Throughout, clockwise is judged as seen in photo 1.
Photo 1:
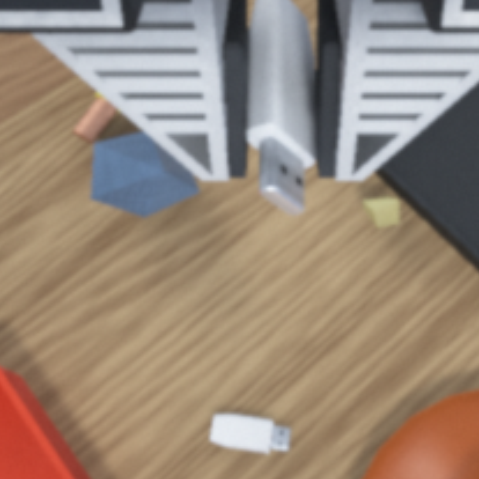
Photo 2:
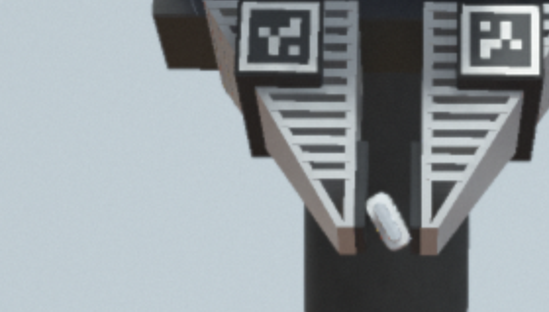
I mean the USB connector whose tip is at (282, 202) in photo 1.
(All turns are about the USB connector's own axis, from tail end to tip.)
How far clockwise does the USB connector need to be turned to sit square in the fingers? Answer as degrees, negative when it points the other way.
30
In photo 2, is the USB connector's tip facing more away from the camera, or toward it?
Toward
